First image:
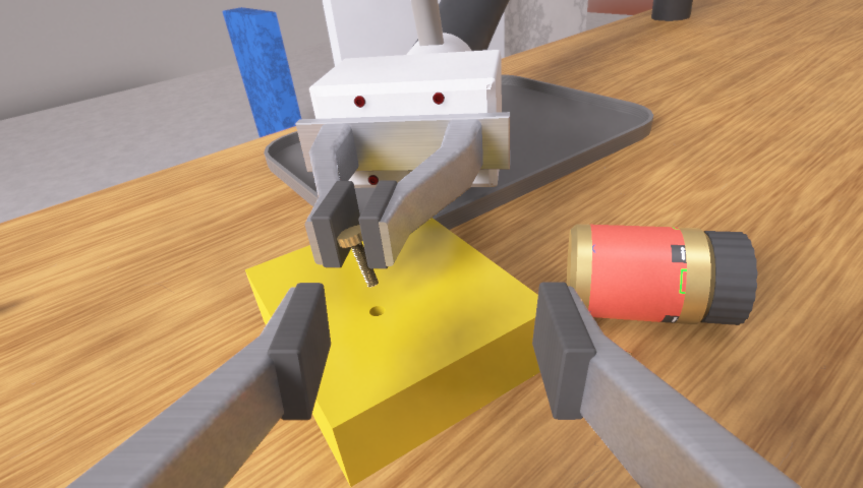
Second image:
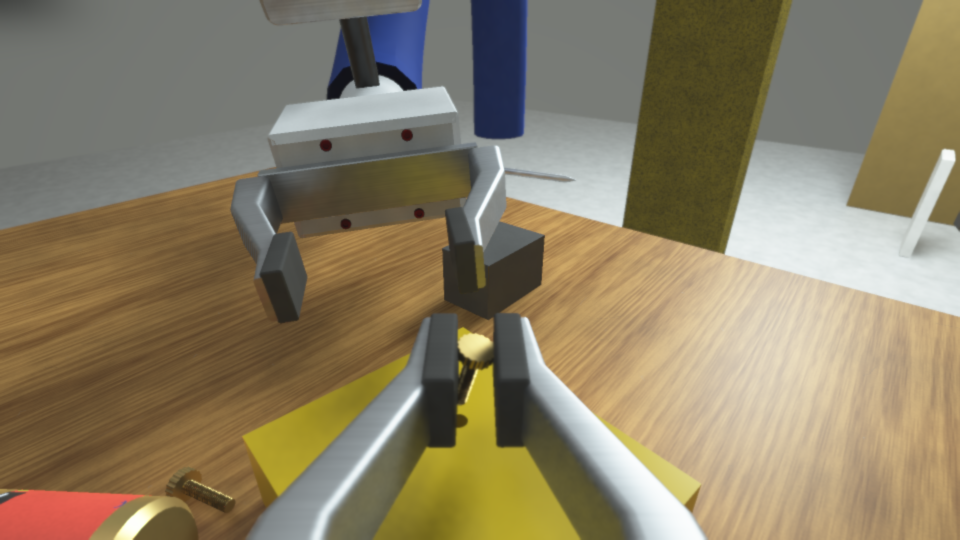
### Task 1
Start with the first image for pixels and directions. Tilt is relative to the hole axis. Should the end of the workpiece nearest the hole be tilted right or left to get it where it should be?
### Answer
left
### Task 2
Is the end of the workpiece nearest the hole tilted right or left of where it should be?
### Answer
right
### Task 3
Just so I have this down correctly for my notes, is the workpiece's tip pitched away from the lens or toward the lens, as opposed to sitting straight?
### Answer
Toward
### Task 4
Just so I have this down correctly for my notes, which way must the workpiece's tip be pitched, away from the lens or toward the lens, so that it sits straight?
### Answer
Away
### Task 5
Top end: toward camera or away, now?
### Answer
away
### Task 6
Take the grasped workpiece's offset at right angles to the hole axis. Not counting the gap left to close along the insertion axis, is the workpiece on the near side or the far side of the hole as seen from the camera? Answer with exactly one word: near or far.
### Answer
far
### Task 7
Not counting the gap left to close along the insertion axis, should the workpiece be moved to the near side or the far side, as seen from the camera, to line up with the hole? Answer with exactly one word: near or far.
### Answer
near
